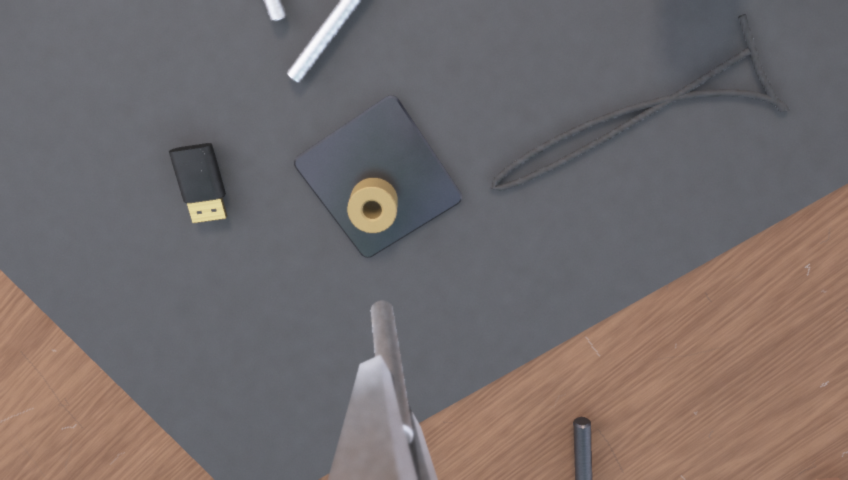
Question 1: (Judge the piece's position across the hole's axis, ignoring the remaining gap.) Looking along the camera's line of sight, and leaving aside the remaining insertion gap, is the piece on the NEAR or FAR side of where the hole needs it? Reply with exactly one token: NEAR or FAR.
NEAR

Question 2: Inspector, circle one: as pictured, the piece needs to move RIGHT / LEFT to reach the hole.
Left

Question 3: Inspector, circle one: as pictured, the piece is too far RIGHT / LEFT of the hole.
Right

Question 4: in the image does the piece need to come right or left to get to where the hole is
left

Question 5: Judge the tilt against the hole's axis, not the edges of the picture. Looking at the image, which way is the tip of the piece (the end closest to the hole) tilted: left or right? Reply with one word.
left

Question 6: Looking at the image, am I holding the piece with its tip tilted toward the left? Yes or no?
Yes

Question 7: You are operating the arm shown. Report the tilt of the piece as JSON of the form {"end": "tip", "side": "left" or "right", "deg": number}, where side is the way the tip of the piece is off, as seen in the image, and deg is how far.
{"end": "tip", "side": "left", "deg": 7}
